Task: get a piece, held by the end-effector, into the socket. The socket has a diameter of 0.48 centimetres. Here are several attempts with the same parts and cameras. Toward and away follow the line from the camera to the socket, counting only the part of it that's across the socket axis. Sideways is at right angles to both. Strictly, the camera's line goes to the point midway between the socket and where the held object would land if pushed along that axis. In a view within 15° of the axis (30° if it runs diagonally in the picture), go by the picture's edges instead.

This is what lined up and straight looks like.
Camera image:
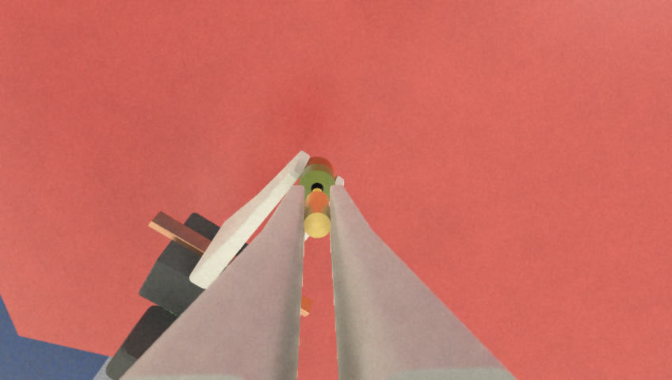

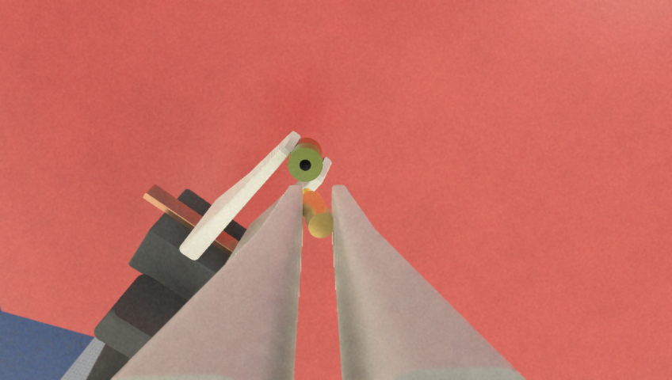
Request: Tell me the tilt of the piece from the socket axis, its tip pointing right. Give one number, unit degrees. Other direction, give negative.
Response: -10.5
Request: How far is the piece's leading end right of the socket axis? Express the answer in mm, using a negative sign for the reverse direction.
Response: 1.6
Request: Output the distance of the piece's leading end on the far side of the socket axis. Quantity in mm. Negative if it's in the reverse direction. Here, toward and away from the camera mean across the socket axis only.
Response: 5.7
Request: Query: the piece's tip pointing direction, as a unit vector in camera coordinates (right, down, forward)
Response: [-0.22, -0.32, 0.92]

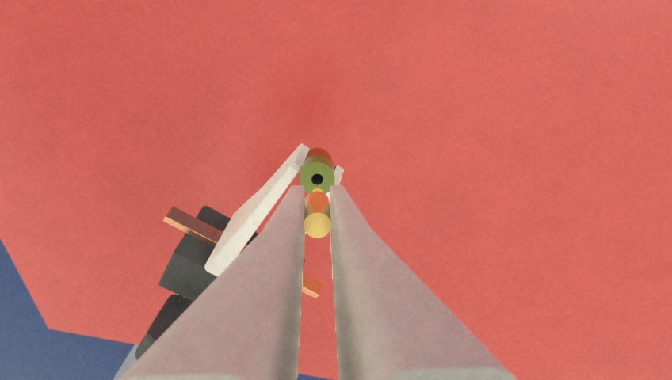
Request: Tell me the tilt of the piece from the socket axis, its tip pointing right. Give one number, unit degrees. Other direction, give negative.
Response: -0.2
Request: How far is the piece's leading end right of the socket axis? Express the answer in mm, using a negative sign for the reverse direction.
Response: 0.0
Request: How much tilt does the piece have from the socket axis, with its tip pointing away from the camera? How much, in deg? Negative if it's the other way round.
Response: 2.5
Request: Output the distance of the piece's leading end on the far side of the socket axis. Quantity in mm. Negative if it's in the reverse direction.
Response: 0.0
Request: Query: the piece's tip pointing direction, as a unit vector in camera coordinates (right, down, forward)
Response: [-0.04, -0.31, 0.95]

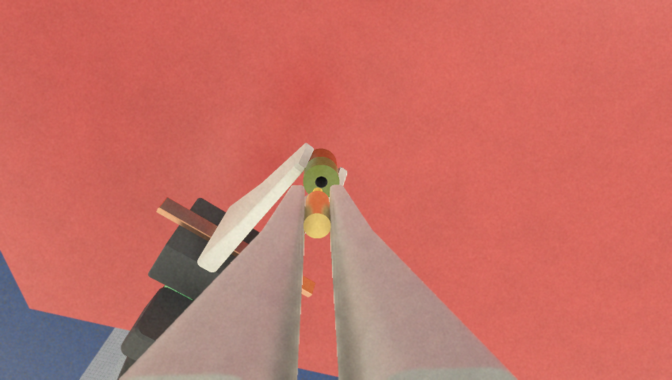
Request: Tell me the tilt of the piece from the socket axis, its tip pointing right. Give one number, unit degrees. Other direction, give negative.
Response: 0.4
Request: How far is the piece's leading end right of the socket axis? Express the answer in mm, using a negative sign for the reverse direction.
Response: -1.5
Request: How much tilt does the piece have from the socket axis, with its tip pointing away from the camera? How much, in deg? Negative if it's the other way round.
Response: 3.3
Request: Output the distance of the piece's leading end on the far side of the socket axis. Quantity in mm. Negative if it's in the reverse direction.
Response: 0.0
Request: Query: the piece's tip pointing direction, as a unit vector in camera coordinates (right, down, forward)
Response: [-0.03, -0.33, 0.94]

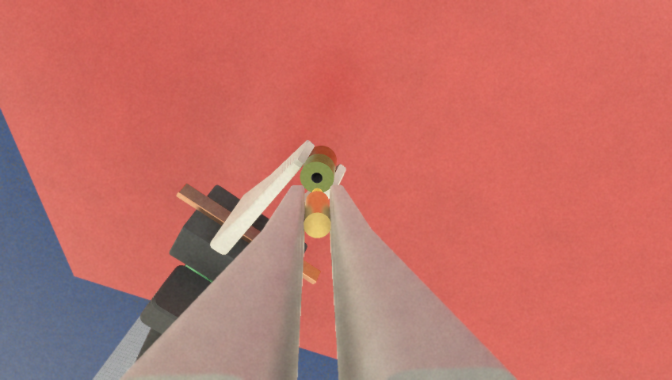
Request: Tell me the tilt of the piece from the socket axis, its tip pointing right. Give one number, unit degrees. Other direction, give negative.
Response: -4.4
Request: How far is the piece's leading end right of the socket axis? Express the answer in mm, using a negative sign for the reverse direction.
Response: 1.7
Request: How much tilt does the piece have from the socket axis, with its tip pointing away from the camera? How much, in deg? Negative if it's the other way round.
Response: 6.9
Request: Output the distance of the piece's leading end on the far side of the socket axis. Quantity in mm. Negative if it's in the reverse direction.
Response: -3.2
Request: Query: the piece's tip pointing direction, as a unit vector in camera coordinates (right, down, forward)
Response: [-0.04, -0.31, 0.95]

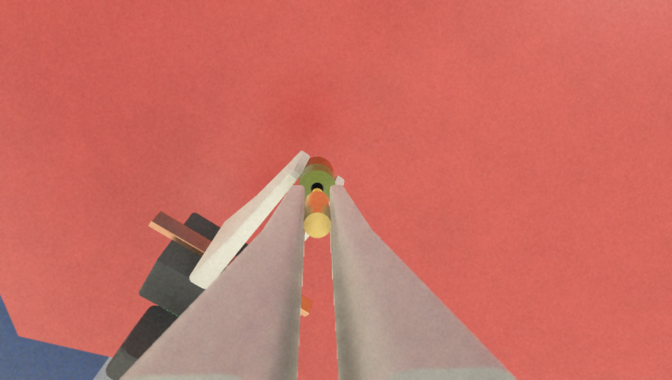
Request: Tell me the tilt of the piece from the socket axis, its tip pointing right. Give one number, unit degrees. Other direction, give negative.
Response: 0.0
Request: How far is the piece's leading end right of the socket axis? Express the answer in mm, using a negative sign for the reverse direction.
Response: 0.0
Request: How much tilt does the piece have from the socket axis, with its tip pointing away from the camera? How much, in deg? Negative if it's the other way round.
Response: -0.1
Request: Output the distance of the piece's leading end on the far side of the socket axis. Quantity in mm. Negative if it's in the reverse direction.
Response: 0.0
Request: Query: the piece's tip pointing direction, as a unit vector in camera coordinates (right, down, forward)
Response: [-0.04, -0.31, 0.95]

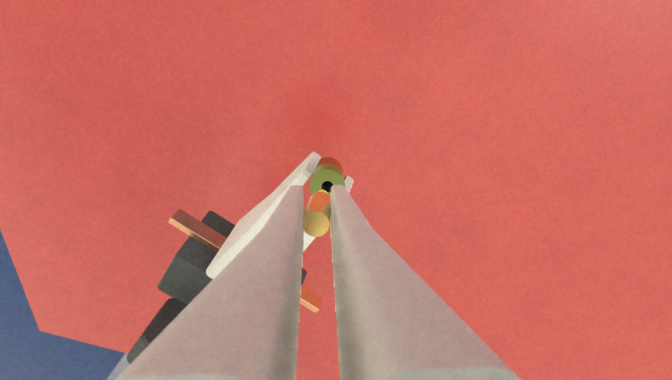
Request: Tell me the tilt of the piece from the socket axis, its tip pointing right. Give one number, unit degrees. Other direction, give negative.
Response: 2.9
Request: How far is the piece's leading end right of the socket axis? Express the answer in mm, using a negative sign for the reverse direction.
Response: -1.8
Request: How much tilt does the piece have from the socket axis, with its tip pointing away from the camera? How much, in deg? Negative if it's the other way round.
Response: 1.1
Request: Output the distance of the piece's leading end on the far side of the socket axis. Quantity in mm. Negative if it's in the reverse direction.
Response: -1.3
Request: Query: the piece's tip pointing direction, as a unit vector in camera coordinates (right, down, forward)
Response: [0.04, -0.28, 0.96]

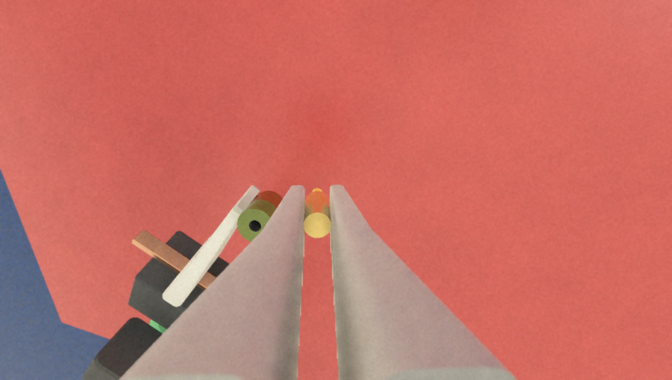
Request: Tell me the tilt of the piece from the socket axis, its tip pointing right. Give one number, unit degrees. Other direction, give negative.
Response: -6.7
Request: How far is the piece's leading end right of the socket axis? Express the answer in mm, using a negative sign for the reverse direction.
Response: 14.6
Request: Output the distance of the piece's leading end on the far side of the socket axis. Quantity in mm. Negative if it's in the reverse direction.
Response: -27.0
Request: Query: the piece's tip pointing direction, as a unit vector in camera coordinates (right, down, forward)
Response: [-0.04, -0.31, 0.95]
